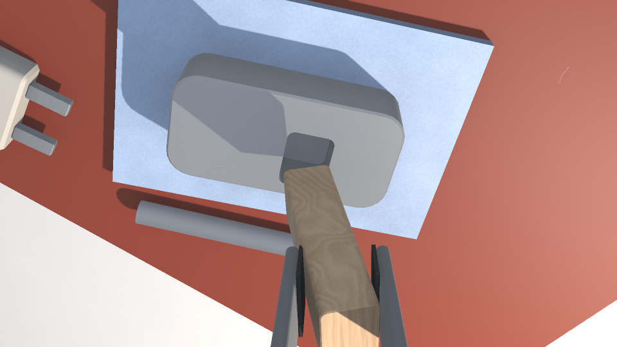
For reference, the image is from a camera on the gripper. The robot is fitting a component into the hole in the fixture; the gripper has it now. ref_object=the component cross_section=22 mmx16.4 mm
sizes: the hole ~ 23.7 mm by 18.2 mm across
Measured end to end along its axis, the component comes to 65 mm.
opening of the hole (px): [306, 161]
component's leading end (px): [307, 191]
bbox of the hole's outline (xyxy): [277, 130, 336, 190]
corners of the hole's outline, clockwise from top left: [288, 130], [336, 140], [322, 190], [277, 182]
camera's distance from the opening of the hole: 22.7 cm
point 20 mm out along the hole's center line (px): [303, 191]
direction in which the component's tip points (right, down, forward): [-0.18, -0.58, 0.80]
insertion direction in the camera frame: [0.04, -0.55, 0.84]
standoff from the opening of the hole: 20.0 mm
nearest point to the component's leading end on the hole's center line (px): [303, 191]
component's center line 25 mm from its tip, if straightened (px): [304, 236]
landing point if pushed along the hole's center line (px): [309, 162]

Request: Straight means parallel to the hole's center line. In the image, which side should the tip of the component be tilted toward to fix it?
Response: Right

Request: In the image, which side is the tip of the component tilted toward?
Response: Left

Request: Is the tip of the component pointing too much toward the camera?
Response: Yes

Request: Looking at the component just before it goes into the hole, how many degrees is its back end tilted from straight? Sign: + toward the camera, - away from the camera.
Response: -2°

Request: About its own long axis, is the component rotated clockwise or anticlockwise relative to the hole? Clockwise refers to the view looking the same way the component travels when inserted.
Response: anticlockwise
